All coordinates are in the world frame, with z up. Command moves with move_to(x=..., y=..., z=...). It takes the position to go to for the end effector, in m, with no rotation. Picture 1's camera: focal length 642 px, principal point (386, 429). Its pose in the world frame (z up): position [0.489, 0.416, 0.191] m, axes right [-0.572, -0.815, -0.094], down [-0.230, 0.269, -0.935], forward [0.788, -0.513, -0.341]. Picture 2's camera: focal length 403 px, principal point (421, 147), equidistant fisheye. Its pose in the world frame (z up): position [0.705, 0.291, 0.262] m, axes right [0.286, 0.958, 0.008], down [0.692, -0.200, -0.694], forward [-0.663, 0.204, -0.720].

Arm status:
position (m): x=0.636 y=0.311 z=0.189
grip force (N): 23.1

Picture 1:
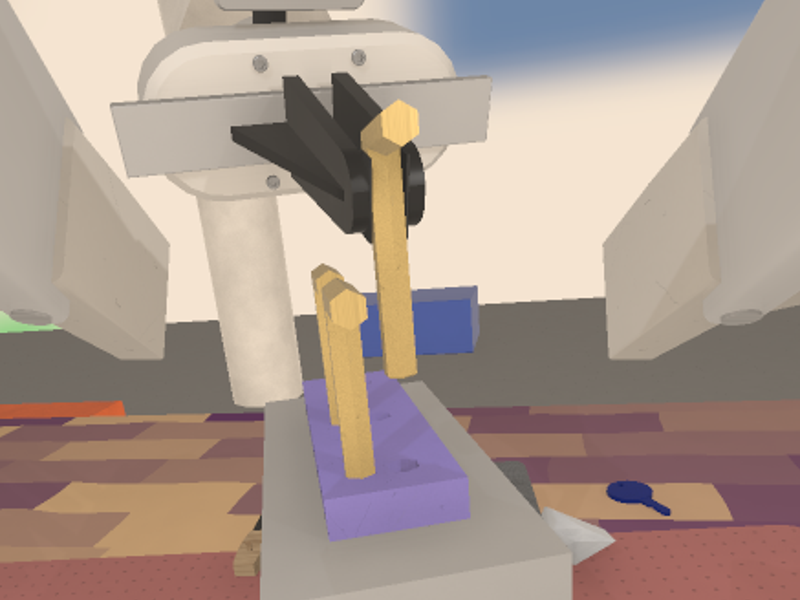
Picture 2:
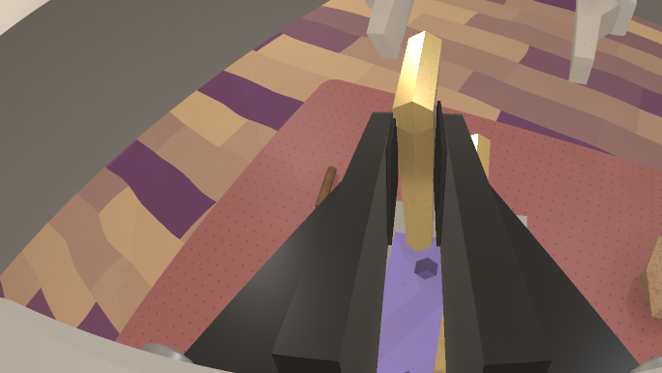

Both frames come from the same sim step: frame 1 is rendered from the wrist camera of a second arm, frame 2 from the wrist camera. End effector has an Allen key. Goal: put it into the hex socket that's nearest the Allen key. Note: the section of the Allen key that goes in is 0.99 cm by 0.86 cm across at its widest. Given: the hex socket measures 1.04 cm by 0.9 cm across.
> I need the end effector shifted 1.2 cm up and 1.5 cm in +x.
move_to(x=0.651, y=0.311, z=0.201)
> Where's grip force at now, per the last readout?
23.1 N
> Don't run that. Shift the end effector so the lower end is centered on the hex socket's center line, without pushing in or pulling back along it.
move_to(x=0.634, y=0.314, z=0.189)
